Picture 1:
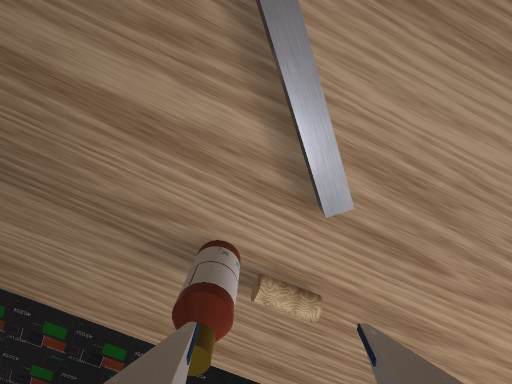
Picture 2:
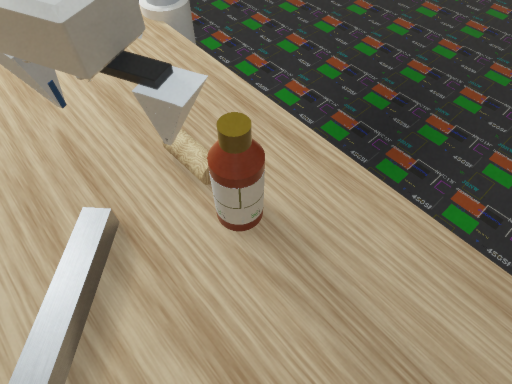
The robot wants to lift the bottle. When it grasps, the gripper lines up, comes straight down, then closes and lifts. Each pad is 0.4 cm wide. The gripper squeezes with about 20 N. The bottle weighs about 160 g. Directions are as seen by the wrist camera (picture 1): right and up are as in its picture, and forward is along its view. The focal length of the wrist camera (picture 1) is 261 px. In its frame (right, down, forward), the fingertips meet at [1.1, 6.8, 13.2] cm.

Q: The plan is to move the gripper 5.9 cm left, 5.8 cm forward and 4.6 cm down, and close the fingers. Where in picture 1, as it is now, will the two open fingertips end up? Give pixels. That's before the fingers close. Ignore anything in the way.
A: [135, 346] and [244, 347]

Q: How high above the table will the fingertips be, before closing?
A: 12.2 cm

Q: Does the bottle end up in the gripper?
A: Yes.

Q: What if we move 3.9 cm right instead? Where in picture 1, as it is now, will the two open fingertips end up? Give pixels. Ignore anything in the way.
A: [274, 325] and [433, 326]

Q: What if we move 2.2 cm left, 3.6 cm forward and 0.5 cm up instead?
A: [177, 288] and [300, 289]

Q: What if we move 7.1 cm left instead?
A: [59, 325] and [216, 326]
